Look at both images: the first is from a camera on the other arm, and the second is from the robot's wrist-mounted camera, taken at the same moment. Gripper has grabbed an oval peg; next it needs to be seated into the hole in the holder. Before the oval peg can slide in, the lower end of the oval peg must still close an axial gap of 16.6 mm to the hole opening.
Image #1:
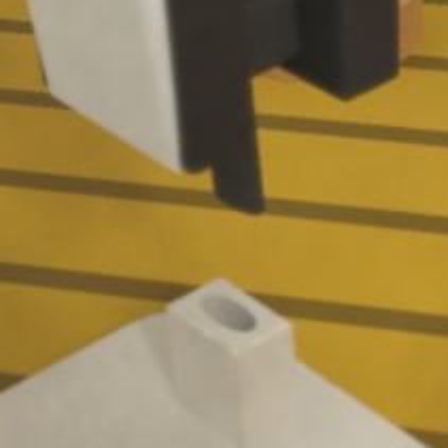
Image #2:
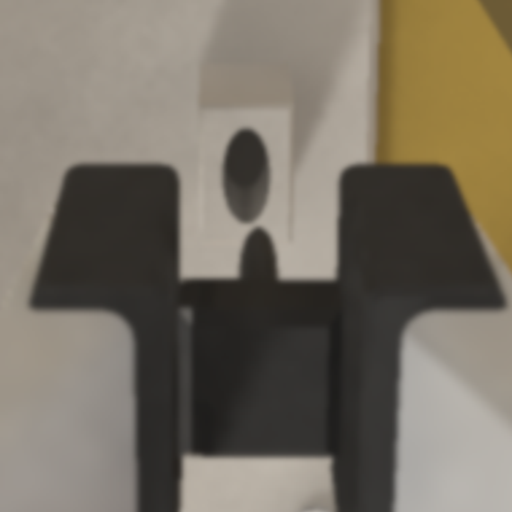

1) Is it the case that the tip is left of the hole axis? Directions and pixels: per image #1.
no

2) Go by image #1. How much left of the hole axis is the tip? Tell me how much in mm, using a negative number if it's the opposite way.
-2.4

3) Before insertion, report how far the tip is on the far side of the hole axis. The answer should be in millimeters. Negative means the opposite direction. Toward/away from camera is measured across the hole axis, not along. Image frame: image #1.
-2.0

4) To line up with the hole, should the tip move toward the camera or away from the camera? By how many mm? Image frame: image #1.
away, 2.0 mm

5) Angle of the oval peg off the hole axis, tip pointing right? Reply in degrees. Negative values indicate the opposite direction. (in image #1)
+1.7
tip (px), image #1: [239, 202]
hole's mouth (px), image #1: [228, 312]
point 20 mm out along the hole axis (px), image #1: [214, 168]
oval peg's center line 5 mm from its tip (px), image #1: [234, 163]
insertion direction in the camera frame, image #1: [0.03, 0.72, 0.69]
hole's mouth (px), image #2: [246, 176]
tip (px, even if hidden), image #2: [258, 271]
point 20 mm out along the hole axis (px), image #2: [249, 251]
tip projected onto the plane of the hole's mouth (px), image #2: [254, 207]
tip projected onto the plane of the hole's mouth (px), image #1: [249, 321]
